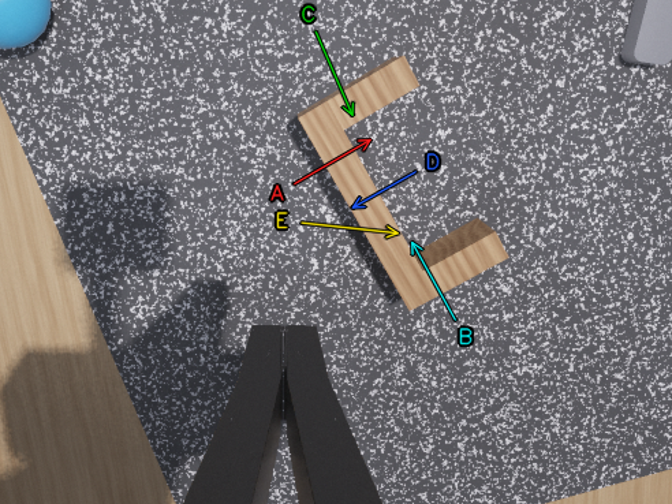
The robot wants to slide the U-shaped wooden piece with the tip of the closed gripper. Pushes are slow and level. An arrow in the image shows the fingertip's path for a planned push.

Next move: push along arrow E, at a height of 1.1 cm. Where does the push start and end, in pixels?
From [301, 222] to [397, 233]

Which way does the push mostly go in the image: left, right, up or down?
right

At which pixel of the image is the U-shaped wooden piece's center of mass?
[386, 193]

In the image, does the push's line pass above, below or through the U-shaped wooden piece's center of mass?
Below it

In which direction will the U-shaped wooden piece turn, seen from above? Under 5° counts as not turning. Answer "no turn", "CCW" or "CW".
CCW
